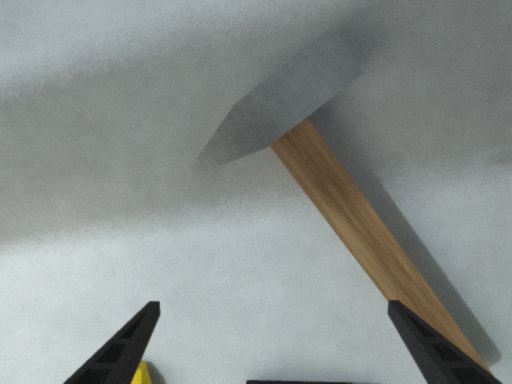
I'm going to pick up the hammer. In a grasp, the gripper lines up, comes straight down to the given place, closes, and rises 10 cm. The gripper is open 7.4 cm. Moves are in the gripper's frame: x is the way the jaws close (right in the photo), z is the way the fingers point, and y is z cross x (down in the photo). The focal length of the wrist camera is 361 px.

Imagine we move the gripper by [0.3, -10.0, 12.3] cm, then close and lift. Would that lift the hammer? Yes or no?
No

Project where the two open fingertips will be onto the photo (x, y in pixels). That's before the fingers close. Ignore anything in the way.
[207, 43] and [332, 42]

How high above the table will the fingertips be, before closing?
1.2 cm

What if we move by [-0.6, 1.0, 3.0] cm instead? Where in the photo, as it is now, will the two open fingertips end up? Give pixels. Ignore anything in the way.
[166, 289] and [346, 288]

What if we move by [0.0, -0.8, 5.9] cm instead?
[191, 226] and [345, 226]

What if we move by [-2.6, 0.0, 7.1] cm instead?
[146, 233] and [289, 232]

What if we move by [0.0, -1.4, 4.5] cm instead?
[184, 224] and [354, 223]
